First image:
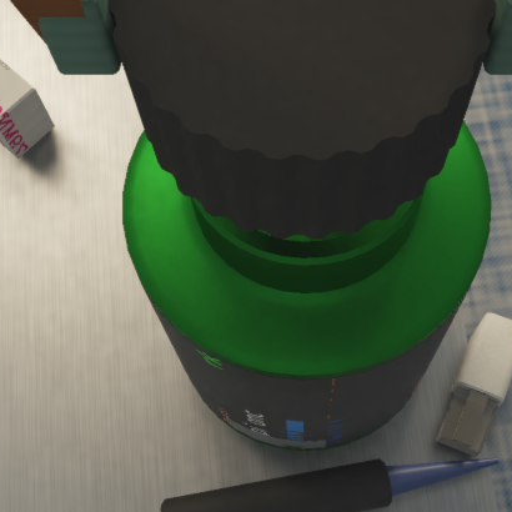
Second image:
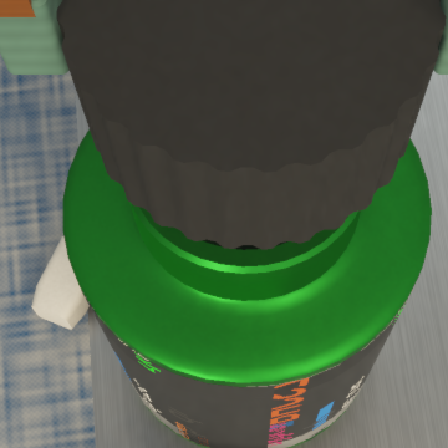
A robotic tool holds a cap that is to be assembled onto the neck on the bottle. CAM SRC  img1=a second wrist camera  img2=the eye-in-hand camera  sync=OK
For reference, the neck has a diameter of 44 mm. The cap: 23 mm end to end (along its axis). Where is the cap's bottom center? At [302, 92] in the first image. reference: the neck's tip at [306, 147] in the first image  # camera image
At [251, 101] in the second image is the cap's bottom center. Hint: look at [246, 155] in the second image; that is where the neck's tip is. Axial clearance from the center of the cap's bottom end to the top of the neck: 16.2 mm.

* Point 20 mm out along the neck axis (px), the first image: [307, 77]
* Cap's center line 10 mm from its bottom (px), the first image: [302, 50]
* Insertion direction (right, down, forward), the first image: [0.00, 0.29, 0.96]
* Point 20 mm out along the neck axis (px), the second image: [246, 86]
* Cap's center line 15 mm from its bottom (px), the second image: [251, 37]
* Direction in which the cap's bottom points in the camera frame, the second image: [0.00, 0.29, 0.96]
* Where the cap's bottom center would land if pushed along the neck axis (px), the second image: [251, 155]
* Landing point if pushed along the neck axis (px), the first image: [302, 147]
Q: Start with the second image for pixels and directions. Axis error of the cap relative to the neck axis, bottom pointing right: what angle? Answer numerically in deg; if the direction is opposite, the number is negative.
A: 0
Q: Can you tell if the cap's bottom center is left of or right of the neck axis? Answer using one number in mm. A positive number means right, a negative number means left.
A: +0.8
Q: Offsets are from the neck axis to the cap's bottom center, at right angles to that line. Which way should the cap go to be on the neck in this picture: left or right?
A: left
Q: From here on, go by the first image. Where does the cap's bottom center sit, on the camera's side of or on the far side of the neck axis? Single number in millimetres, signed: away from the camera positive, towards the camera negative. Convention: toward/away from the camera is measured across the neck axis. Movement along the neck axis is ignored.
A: 0.0
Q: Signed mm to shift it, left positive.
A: -0.8 mm
